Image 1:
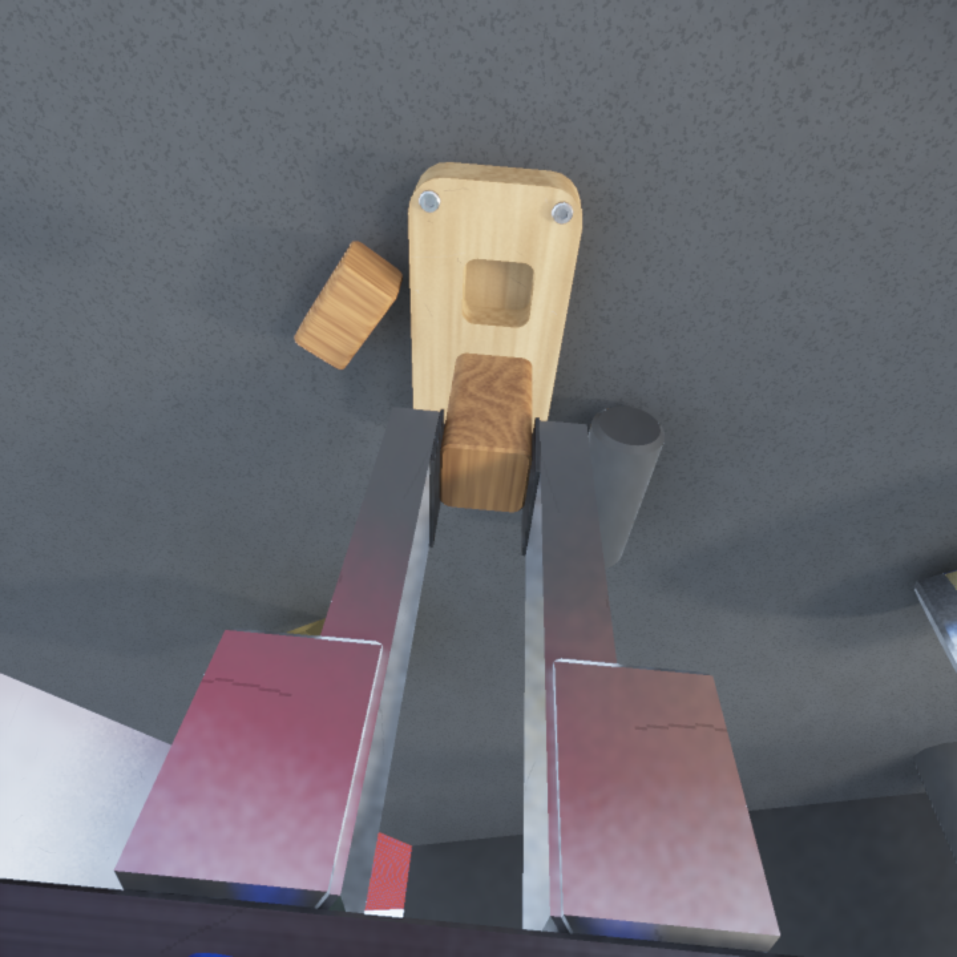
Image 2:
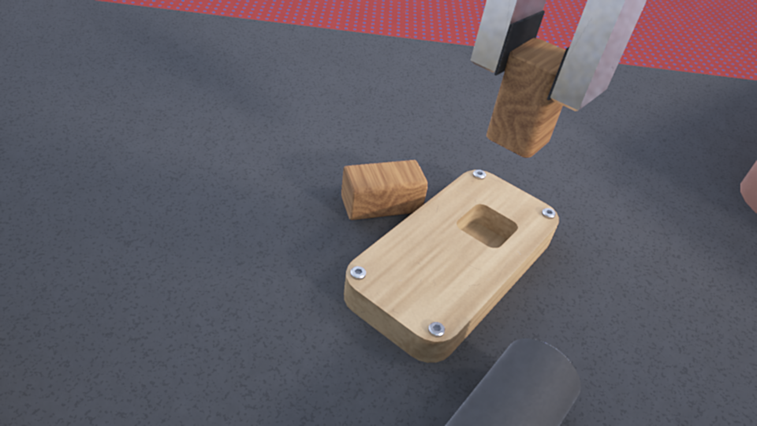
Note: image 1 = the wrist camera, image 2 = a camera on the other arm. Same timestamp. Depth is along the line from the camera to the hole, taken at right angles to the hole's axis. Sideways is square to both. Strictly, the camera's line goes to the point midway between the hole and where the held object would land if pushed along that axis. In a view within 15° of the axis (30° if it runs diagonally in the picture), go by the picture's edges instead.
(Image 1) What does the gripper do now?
It's lined up and straight, so slide it straight in.
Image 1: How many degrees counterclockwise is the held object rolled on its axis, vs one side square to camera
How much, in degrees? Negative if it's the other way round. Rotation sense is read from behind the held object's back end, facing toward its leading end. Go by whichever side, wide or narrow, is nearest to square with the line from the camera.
0
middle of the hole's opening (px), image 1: (497, 294)
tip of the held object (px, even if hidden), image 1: (492, 386)
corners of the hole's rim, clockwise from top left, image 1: (463, 257), (536, 263), (528, 328), (461, 322)
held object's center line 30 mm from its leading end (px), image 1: (483, 479)
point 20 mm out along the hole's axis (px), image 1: (493, 333)
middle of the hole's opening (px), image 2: (487, 225)
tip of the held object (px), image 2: (517, 138)
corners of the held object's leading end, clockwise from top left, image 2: (485, 137), (509, 119), (549, 140), (526, 159)
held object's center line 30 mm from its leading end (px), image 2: (545, 56)
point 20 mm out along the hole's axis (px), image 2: (500, 185)
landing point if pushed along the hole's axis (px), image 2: (488, 227)
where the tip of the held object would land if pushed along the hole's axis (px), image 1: (500, 297)
